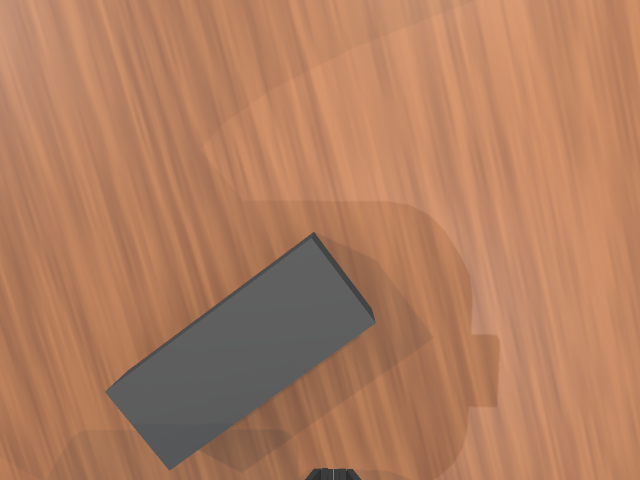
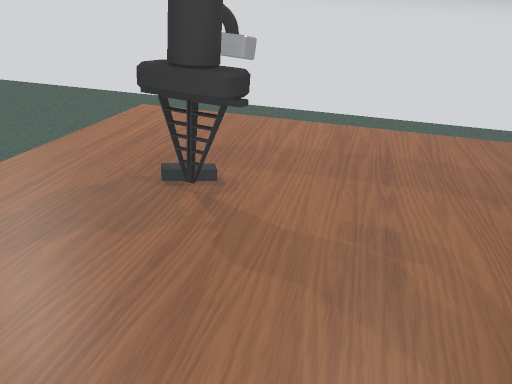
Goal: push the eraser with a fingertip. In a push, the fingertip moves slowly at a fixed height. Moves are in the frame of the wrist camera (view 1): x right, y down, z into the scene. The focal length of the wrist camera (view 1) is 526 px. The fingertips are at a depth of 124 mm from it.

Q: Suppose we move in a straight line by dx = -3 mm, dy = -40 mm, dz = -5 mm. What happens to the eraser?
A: It slides, and turns counterclockwise by about 25° (seen from above).
